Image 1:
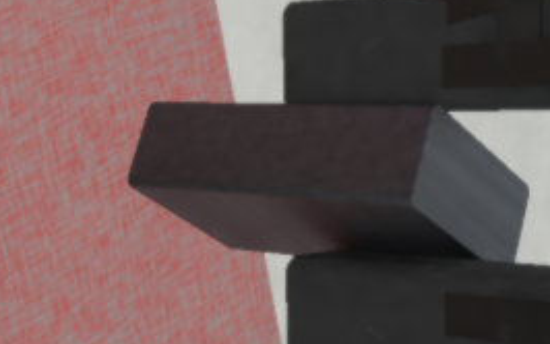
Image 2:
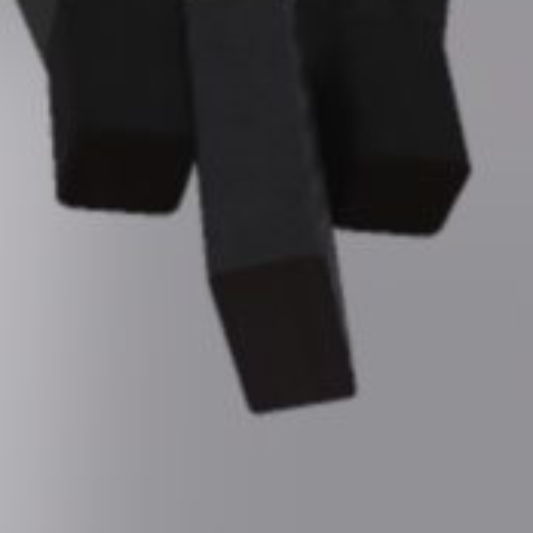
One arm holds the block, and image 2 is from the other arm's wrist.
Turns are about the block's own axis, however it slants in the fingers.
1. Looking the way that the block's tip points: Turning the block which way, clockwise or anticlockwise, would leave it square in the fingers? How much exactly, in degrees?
anticlockwise, 24°
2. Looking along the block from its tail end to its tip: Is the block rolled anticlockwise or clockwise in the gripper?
clockwise
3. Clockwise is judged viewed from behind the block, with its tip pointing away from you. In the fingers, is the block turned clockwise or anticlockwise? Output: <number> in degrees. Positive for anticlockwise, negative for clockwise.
-24
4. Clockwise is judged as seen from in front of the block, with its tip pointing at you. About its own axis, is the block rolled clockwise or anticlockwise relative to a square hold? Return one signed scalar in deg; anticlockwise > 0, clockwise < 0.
24
